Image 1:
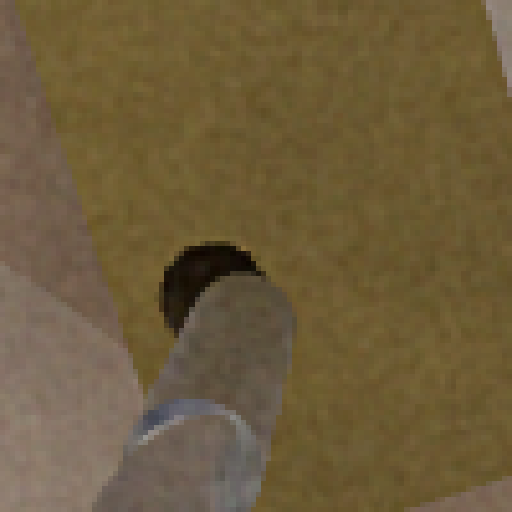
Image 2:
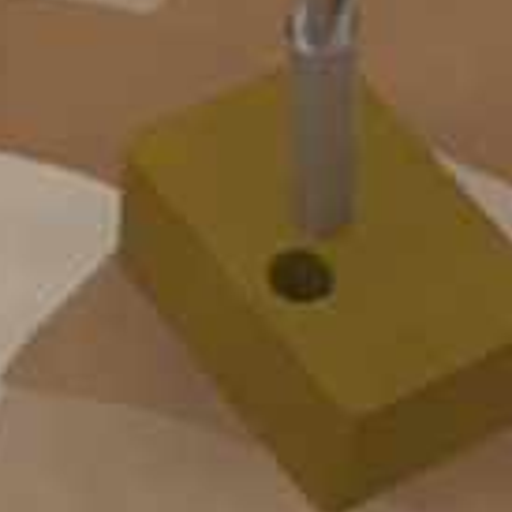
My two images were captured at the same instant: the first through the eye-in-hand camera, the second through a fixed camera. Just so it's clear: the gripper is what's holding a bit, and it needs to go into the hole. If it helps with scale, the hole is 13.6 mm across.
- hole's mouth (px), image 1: (214, 296)
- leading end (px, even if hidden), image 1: (244, 323)
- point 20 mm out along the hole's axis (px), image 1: (226, 327)
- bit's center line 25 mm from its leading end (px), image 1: (223, 380)
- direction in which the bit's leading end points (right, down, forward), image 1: [0.12, -0.23, 0.96]
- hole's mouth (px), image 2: (301, 275)
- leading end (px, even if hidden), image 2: (324, 219)
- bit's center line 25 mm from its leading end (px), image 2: (323, 134)
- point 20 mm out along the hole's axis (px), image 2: (315, 206)
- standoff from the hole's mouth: 16.1 mm
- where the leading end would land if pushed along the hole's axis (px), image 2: (313, 274)
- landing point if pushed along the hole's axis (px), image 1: (233, 298)

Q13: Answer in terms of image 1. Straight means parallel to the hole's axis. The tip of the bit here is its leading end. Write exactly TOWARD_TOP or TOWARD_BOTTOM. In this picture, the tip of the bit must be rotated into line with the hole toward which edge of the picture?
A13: TOWARD_BOTTOM

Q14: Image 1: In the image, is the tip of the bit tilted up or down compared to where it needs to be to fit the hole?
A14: up

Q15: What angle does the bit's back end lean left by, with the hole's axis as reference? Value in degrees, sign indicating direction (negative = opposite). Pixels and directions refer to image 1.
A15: 10

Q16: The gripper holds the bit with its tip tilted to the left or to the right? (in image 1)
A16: The tip is tilted to the right.

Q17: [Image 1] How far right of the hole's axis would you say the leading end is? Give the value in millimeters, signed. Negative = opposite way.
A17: 2.4

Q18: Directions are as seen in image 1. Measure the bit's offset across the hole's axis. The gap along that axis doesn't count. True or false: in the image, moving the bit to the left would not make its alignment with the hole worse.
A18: True

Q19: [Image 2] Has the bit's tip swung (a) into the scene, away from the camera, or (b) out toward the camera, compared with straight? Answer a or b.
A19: a
